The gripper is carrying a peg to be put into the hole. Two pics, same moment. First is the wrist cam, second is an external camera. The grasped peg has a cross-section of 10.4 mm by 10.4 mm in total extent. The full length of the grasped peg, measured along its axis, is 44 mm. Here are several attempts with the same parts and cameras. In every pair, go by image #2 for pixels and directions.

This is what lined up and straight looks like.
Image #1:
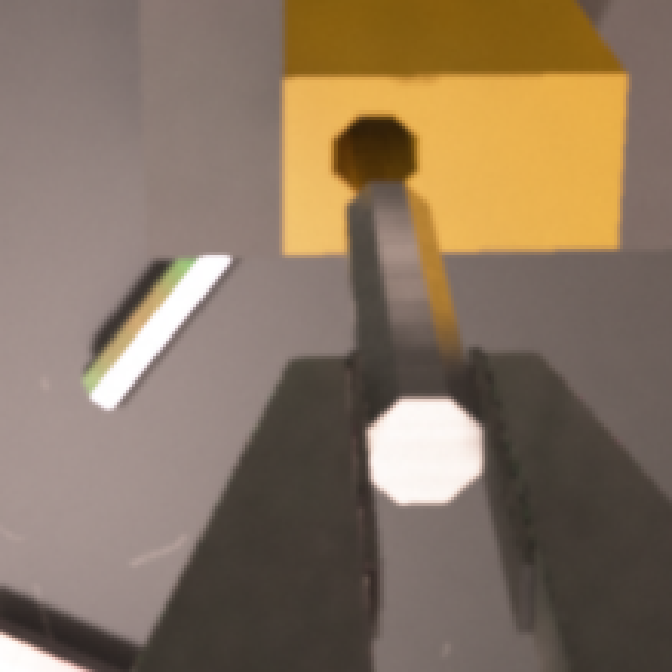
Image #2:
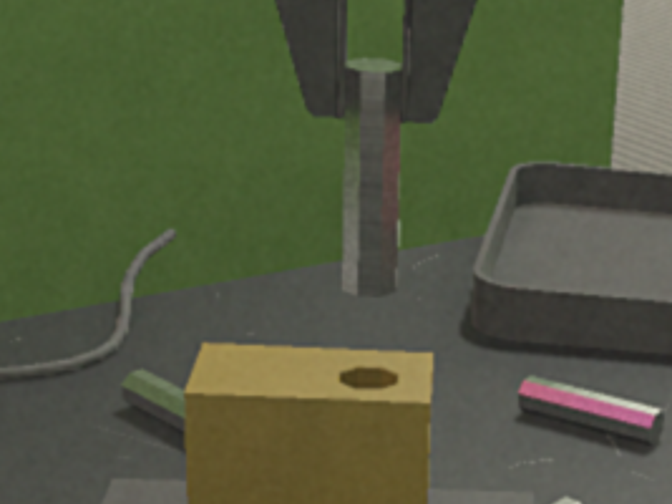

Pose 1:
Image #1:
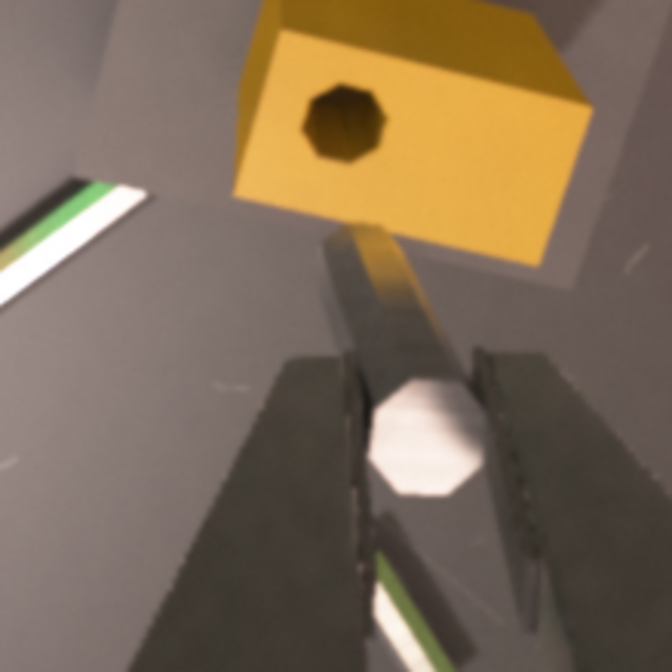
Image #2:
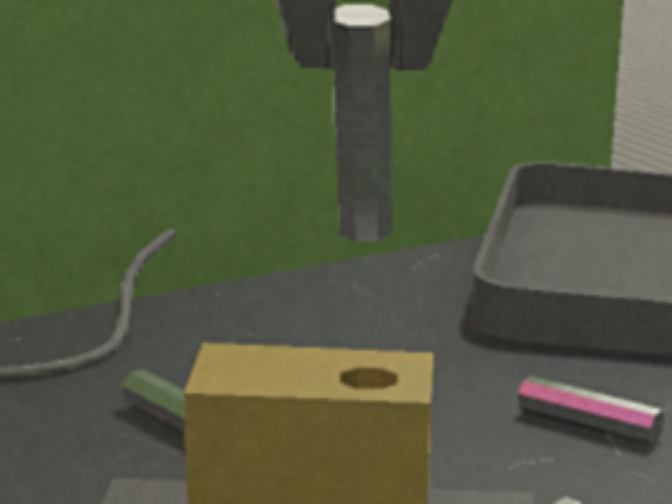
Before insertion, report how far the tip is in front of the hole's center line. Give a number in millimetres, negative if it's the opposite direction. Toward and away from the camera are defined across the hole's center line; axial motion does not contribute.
-5.9
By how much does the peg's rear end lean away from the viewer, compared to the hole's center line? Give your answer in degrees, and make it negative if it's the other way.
-10
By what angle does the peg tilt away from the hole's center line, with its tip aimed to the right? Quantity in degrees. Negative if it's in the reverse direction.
2
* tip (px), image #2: [364, 229]
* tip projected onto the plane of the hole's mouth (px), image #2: [362, 366]

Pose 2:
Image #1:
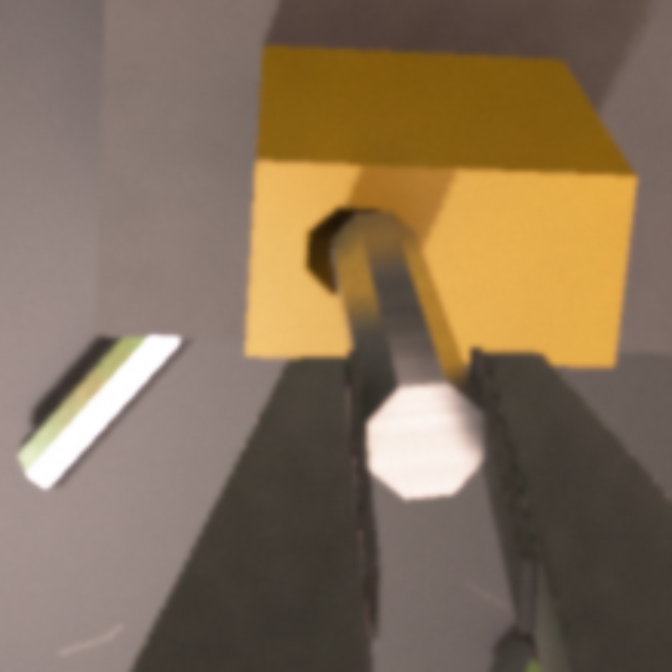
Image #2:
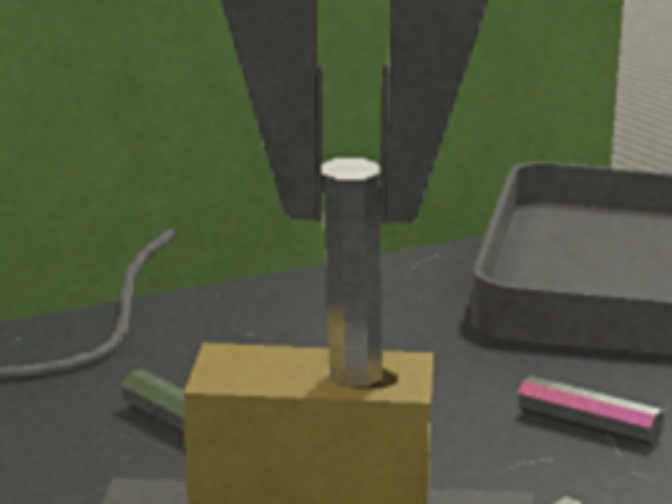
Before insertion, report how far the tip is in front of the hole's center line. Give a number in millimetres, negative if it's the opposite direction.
0.3
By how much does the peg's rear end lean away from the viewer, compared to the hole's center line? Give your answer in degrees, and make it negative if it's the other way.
-6
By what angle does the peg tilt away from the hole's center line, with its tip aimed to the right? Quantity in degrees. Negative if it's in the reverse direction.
2
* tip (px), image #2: [355, 374]
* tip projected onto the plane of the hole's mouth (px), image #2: [355, 377]

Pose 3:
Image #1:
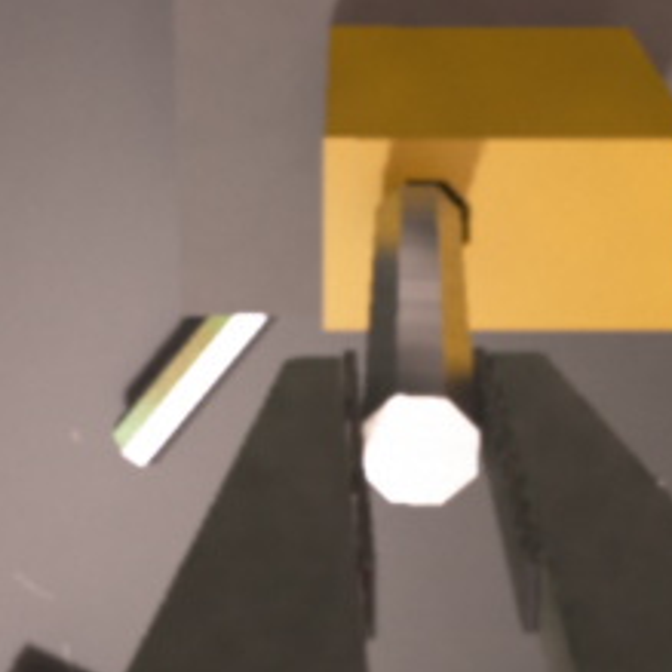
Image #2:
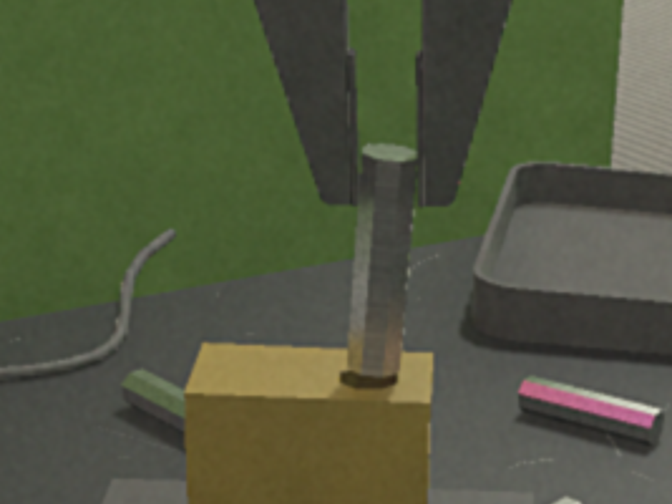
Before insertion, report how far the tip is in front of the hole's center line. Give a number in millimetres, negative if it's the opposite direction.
1.8
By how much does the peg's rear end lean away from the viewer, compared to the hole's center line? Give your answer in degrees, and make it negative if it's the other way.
-1
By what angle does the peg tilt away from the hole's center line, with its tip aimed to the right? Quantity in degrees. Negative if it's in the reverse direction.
-3
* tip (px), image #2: [373, 365]
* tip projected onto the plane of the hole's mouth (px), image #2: [373, 381]
